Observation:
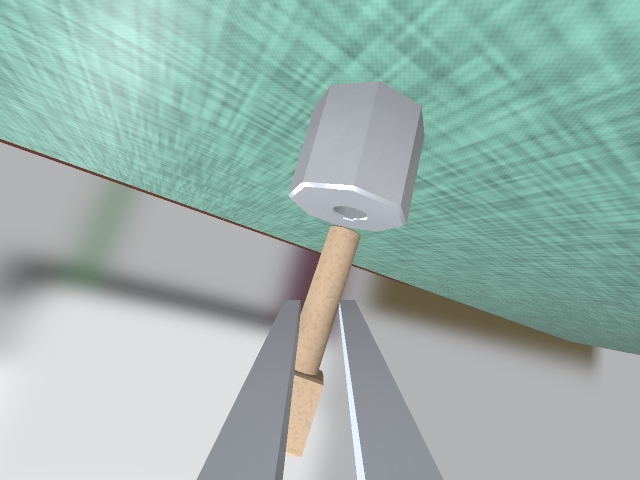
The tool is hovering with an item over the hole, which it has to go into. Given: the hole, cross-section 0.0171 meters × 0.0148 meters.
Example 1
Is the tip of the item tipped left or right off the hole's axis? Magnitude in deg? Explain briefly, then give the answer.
Tip at (345, 231)
50 mm back along its center line: (308, 344)
If it were straight, that would be at (316, 347)
The difference has a component of 8.8 px left
At about 2.47 px/mm, that's 8.8 / 2.47 = 3.6 mm
Its rear end leans asin(3.6 / 50) = 4° that way, so its tip points right
Final answer: 4° right
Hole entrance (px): (350, 213)
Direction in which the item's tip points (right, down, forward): [0.32, -0.93, 0.20]
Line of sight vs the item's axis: 75°
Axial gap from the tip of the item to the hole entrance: 8.1 mm
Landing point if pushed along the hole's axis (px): (349, 214)
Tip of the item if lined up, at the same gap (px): (345, 230)
